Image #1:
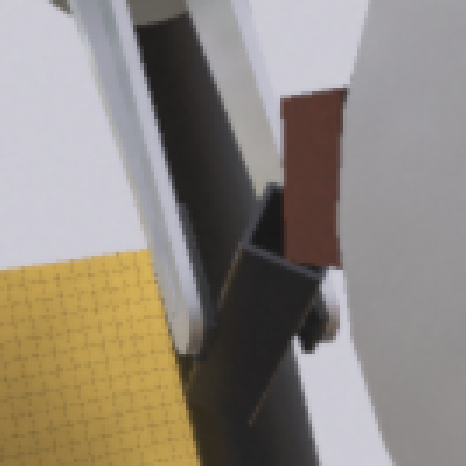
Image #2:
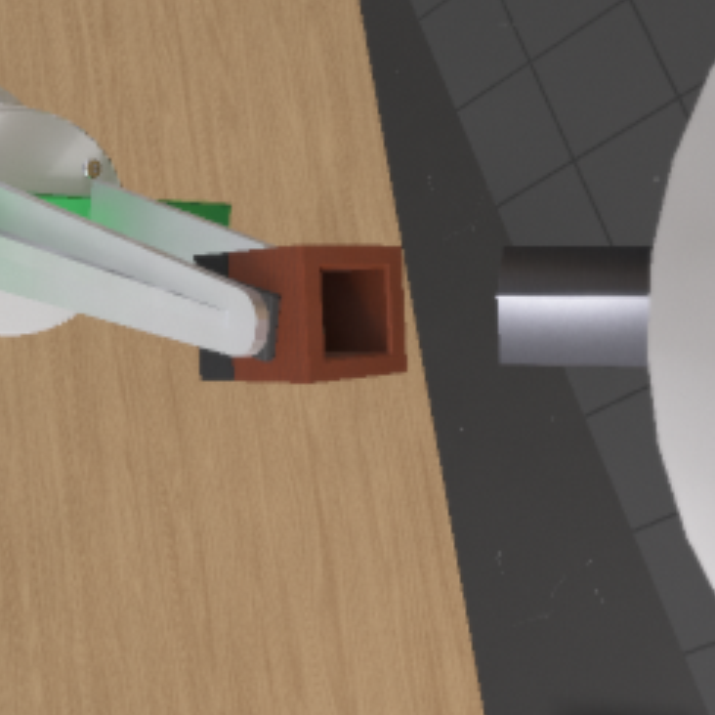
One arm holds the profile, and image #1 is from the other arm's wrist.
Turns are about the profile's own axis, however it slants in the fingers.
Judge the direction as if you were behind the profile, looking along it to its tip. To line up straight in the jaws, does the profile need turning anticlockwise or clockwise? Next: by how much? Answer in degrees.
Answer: clockwise, 33°
